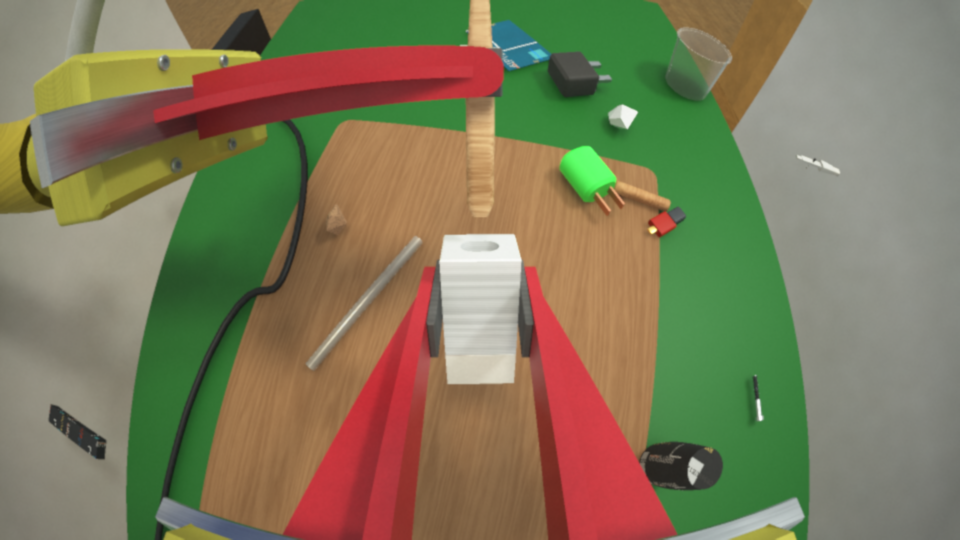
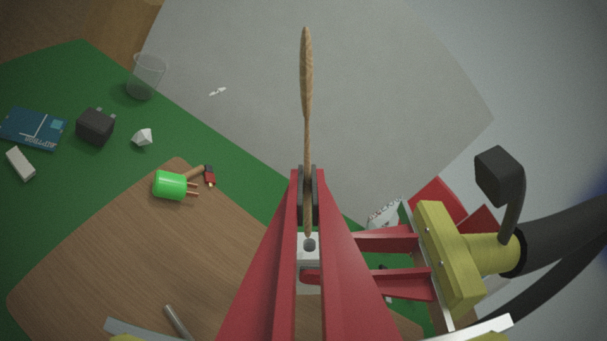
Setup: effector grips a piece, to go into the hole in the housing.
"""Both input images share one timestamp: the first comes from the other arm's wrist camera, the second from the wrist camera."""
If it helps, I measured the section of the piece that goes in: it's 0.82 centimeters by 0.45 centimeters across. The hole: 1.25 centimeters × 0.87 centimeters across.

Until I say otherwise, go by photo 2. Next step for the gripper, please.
It's lined up and straight, so guide it straight in.
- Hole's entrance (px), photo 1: (479, 246)
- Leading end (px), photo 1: (480, 215)
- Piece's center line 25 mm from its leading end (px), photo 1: (480, 135)
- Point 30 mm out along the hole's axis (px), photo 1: (479, 152)
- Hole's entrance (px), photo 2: (309, 244)
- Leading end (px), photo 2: (307, 235)
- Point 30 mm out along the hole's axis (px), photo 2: (309, 212)
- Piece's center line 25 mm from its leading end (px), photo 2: (307, 206)
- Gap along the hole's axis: 9.9 mm
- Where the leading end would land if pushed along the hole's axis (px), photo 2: (307, 244)
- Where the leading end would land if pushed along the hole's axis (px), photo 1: (480, 244)

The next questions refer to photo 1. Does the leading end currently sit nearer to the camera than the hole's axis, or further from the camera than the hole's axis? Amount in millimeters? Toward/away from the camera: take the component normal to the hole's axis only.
1.1 mm further
